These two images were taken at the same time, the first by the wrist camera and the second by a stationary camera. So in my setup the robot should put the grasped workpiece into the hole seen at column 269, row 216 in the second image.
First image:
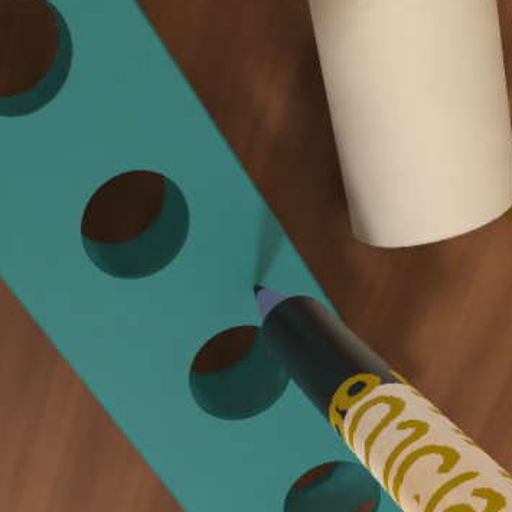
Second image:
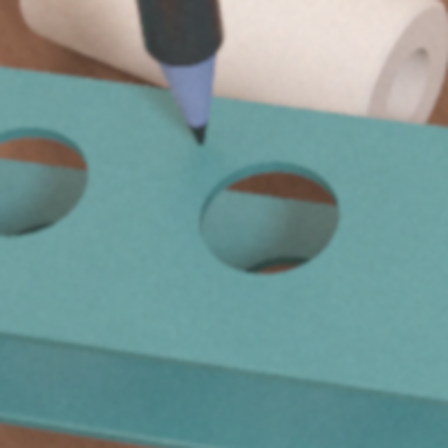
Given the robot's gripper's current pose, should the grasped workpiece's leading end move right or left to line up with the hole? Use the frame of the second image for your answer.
right
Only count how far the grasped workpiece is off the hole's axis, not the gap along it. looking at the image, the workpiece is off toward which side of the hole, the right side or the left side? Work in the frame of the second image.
the left side
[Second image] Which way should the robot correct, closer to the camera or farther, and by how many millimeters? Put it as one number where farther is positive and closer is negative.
-13 mm
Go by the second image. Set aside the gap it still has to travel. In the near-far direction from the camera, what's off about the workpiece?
It's too far from the camera.
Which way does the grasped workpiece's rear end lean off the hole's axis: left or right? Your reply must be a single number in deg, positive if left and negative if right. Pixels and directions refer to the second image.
-1.3
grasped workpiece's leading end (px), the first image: (256, 287)
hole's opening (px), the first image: (240, 373)
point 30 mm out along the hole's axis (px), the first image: (291, 450)
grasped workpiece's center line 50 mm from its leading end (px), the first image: (375, 411)
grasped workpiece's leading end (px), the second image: (200, 142)
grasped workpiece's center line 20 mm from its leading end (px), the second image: (183, 34)
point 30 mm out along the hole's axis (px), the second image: (242, 55)
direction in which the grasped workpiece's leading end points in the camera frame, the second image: [0.01, 0.65, 0.76]
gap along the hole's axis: 0 mm
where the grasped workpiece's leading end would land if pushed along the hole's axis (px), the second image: (201, 143)
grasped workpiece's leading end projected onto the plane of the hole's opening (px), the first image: (255, 287)
